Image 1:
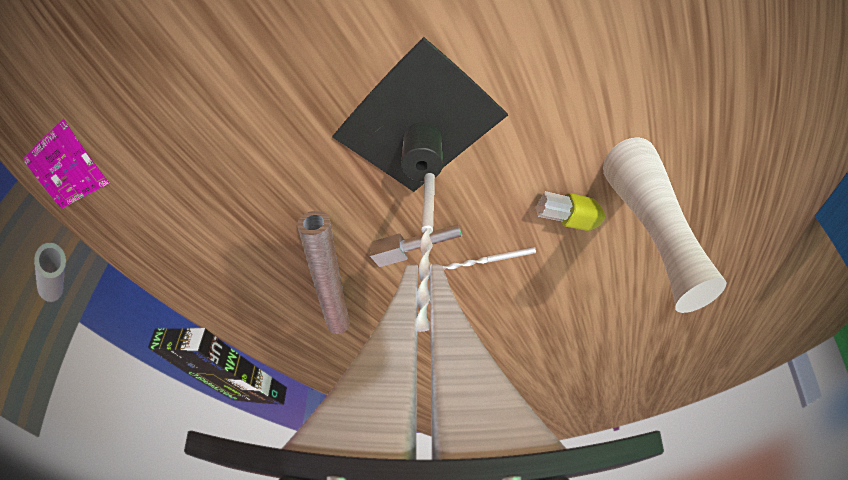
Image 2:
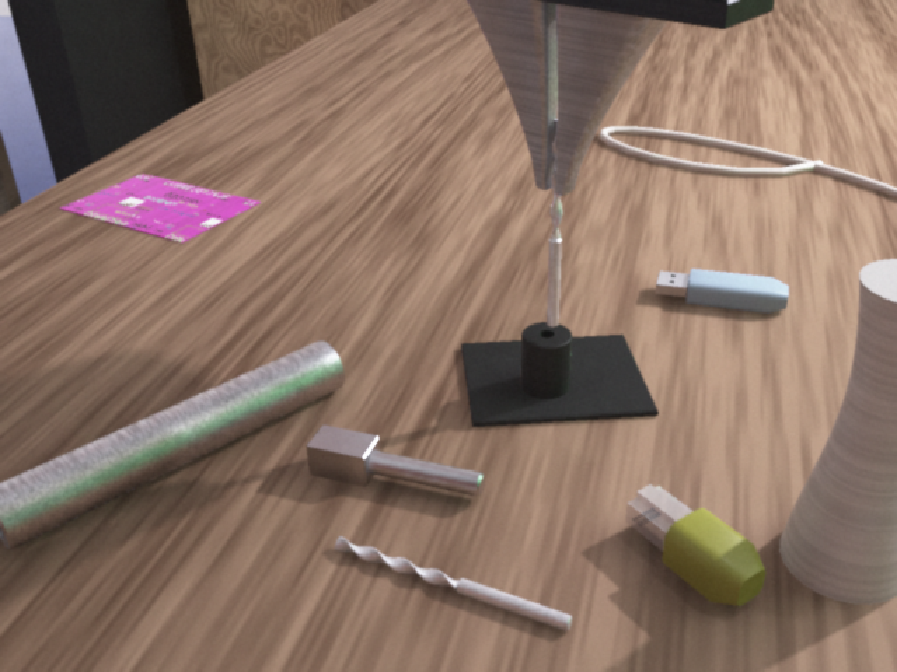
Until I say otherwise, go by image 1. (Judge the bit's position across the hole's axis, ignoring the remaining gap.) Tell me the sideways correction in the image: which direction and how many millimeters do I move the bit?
Left, 3.1 mm

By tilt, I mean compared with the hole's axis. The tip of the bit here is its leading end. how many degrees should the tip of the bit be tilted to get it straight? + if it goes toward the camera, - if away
+1.9°

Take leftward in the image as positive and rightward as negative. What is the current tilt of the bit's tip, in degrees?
-1.8°

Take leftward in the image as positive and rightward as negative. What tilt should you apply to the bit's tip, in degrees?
1.8°

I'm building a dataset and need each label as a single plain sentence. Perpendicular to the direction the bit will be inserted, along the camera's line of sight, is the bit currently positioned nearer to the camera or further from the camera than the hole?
It is positioned further from the camera.
